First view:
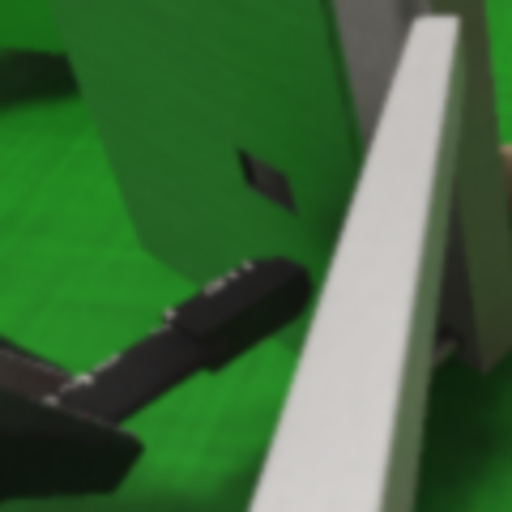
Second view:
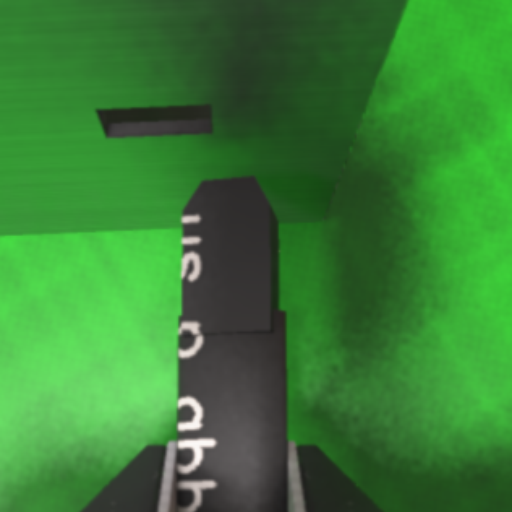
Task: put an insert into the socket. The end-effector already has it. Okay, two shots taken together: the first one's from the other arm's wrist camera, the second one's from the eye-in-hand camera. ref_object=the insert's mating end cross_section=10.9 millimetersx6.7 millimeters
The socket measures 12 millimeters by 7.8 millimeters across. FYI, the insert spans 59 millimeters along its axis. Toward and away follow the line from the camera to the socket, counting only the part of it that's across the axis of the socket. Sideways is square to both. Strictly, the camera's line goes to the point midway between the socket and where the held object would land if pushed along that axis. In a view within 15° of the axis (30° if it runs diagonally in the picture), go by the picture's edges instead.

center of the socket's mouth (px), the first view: [266, 181]
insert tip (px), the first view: [299, 272]
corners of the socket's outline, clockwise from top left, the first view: [236, 147], [286, 176], [296, 215], [247, 186]
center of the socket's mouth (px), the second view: [156, 122]
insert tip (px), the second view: [231, 184]
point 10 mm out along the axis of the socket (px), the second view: [159, 208]
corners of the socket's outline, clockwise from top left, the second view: [98, 110], [208, 105], [210, 133], [108, 137]
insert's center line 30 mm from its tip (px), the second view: [231, 421]
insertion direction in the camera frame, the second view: [-0.05, -0.99, 0.10]
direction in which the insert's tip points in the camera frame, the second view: [0.00, -0.98, 0.18]
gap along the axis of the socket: 0.004 m
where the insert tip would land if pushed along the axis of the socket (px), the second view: [230, 156]
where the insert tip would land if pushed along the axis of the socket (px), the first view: [316, 259]
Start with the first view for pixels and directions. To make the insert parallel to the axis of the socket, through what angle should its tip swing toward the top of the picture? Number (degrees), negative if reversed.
5
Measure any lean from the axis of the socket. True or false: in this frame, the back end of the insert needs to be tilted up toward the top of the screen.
False
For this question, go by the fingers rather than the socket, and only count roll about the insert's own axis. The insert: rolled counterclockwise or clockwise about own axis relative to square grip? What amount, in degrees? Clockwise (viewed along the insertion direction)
counterclockwise, 12°
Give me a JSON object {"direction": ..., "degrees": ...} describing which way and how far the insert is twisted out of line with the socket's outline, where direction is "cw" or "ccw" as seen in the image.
{"direction": "ccw", "degrees": 12}
